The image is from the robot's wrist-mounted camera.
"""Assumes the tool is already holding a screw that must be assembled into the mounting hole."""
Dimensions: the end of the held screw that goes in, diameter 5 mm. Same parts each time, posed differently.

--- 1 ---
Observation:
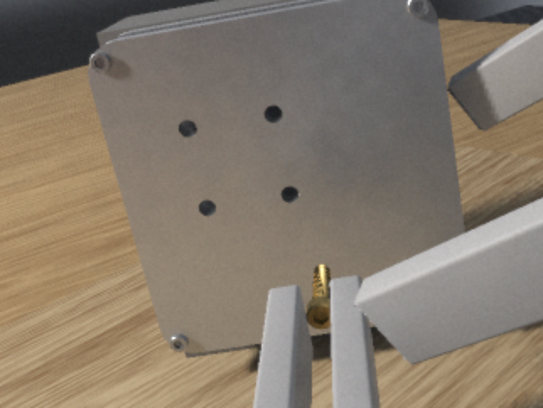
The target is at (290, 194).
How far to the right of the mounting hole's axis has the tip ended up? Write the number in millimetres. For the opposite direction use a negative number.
11
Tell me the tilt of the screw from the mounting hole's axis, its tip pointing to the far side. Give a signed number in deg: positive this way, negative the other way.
0
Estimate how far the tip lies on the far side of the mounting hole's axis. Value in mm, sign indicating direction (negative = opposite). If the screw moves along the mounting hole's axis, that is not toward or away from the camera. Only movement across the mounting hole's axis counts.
12
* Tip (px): (322, 271)
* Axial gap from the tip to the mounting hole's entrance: 28 mm

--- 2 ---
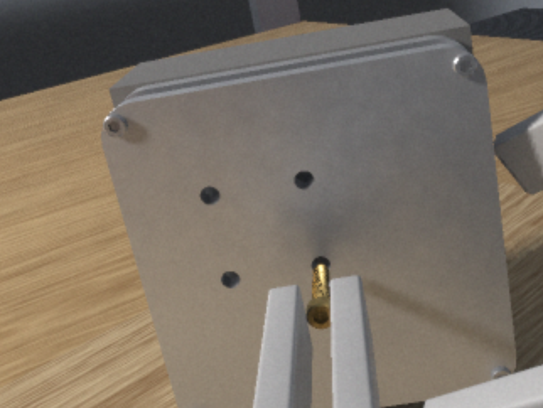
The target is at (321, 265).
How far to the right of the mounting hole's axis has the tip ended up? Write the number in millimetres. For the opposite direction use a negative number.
0
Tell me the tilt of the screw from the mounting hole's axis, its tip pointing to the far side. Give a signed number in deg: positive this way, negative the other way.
0
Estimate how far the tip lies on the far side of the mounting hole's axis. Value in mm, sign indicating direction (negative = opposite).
0
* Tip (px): (321, 271)
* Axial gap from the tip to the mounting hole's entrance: 4 mm

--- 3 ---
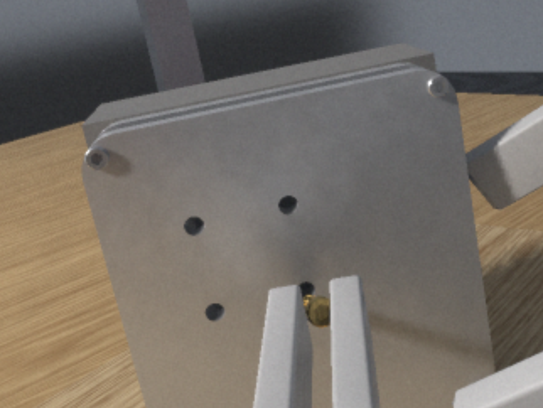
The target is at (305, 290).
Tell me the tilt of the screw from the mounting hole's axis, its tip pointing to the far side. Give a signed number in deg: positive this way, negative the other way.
19
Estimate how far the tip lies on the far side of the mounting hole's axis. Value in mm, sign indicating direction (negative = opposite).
2
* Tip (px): (309, 303)
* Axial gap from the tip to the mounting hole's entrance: 5 mm

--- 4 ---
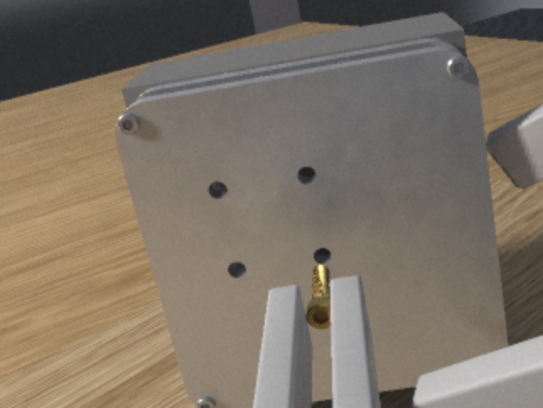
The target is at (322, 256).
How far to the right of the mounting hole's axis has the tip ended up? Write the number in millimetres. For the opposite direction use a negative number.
0
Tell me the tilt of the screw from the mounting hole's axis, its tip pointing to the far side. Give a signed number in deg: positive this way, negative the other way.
0
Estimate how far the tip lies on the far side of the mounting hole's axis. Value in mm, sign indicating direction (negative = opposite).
-3
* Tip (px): (321, 271)
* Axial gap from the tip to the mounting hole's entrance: 15 mm

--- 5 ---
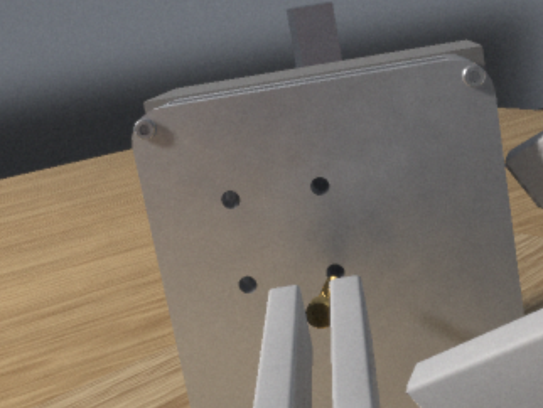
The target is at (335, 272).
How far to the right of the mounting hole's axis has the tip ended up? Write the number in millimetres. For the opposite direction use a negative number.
0
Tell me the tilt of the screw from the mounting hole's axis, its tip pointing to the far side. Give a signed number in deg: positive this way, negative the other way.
2
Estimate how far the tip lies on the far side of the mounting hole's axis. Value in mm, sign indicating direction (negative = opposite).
0
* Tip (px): (333, 284)
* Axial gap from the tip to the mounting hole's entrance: 9 mm

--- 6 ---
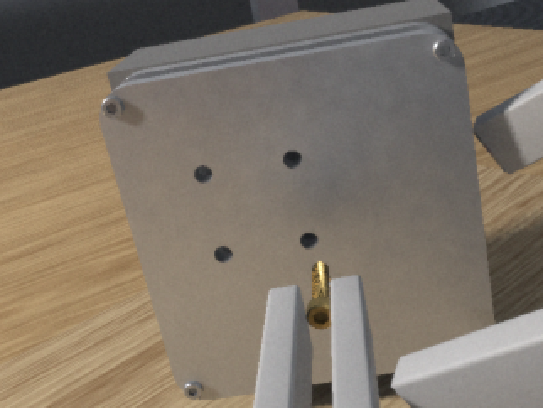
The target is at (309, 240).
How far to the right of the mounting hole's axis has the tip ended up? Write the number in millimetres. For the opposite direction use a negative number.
4
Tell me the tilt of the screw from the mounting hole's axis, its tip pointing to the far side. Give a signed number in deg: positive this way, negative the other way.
-2
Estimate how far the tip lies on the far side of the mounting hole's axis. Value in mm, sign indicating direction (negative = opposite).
1
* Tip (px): (320, 268)
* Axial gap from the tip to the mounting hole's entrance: 16 mm
